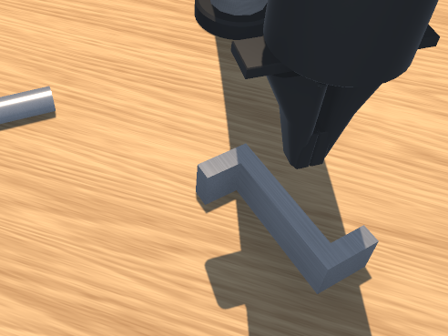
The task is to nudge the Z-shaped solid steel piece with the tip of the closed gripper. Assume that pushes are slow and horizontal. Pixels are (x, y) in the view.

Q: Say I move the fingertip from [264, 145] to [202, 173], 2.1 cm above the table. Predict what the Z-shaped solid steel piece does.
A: It slides, and turns counterclockwise by about 30° (seen from above).
